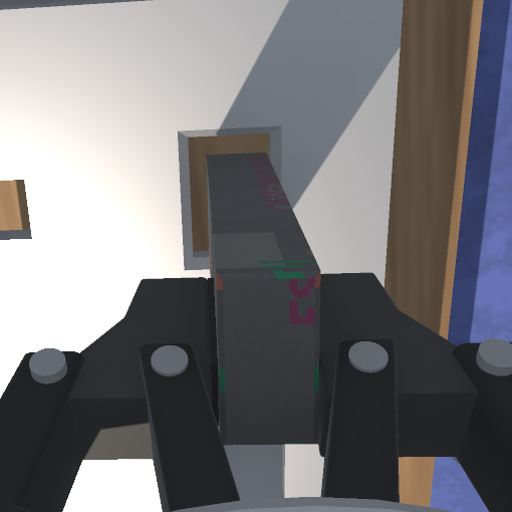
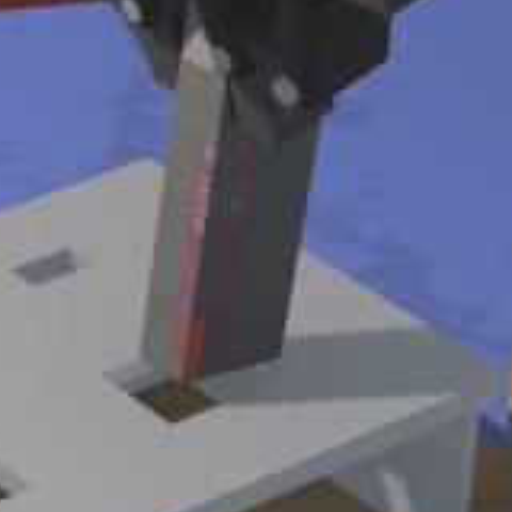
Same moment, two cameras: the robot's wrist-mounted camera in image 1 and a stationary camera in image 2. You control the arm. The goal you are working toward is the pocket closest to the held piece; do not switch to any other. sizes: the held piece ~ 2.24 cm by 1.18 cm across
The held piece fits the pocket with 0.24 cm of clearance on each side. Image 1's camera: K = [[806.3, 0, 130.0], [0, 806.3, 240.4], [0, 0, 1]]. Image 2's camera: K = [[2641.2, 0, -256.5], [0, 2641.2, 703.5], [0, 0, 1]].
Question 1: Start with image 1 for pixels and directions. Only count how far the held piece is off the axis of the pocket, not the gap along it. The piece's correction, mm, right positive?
-1.1 mm

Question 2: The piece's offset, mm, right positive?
1.1 mm

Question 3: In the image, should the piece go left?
Yes

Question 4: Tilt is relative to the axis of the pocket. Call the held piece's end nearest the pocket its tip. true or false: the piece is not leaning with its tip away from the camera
false

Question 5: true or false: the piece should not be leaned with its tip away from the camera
true

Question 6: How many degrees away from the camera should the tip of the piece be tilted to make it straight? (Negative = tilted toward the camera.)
-7°
